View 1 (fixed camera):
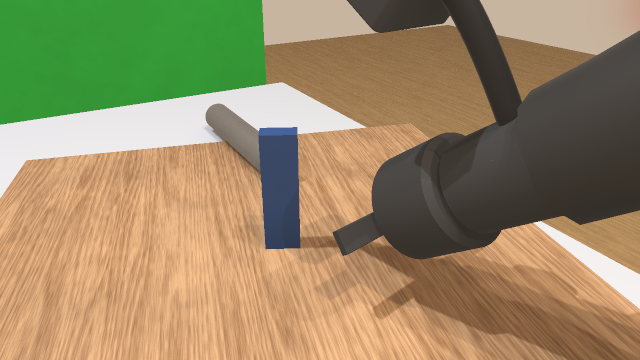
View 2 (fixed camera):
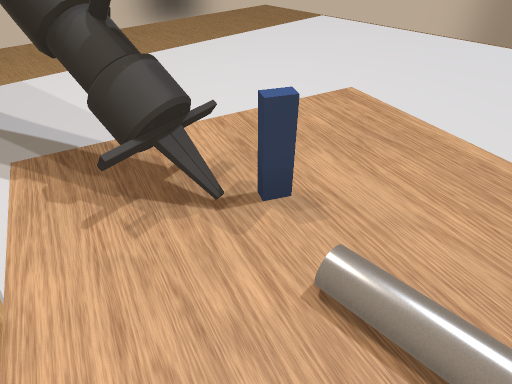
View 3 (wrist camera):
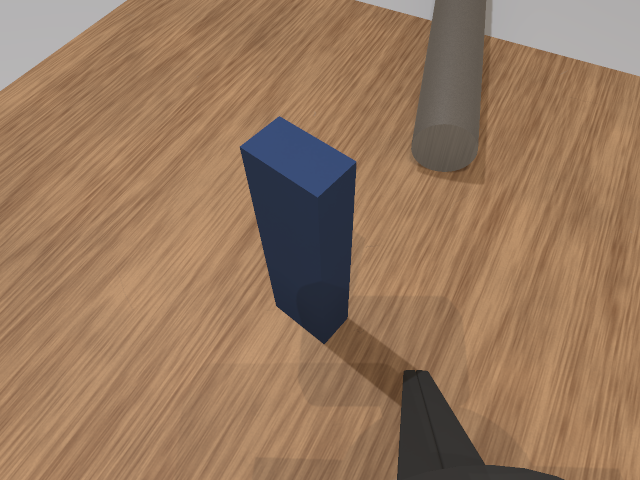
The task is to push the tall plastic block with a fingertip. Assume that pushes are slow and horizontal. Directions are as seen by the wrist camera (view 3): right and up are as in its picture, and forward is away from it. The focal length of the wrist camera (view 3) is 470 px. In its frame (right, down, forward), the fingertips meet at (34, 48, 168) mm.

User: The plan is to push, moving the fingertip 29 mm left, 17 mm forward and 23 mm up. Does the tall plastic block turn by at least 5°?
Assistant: Yes

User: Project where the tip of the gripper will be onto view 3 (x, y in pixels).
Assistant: (332, 302)

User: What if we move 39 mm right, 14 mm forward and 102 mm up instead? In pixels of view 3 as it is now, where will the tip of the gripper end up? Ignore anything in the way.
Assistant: (508, 102)

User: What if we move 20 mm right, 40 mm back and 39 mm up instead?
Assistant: (519, 275)
